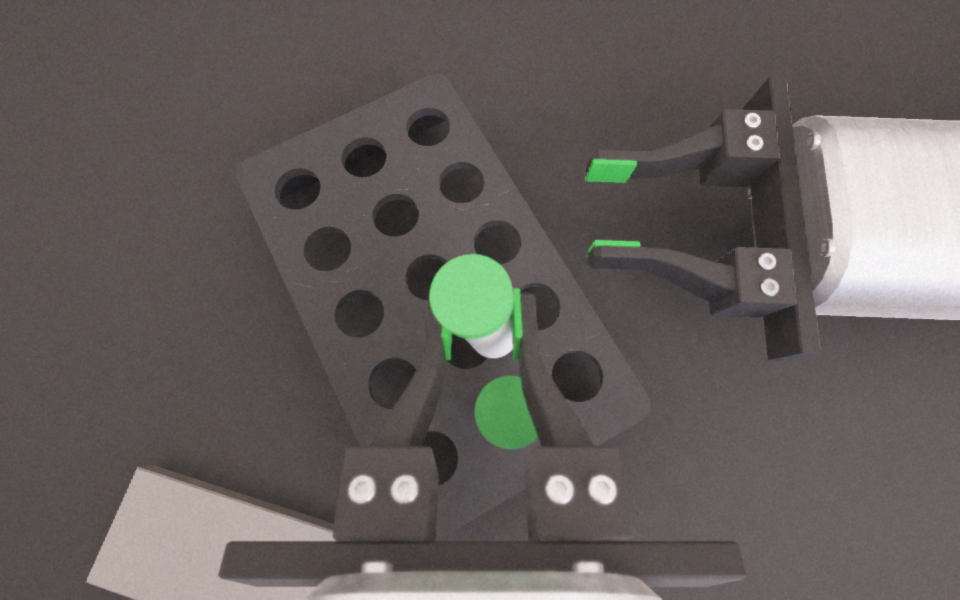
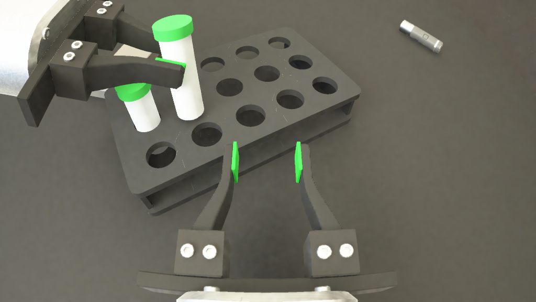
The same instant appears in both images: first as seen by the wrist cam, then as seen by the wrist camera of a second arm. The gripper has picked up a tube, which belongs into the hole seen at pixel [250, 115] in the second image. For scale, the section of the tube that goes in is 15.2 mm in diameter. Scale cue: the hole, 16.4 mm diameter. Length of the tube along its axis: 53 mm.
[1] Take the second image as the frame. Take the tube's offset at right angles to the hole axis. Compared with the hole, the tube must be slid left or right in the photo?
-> Right
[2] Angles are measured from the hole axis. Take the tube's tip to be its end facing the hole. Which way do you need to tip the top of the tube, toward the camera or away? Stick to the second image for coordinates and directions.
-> toward
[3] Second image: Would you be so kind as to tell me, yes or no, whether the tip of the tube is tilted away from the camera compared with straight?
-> No
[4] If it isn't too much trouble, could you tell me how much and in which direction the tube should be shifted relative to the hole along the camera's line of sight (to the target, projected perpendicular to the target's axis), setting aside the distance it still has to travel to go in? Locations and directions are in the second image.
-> 6.7 mm toward the camera
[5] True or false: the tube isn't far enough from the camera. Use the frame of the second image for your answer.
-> False
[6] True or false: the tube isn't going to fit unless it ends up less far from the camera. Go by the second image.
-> True
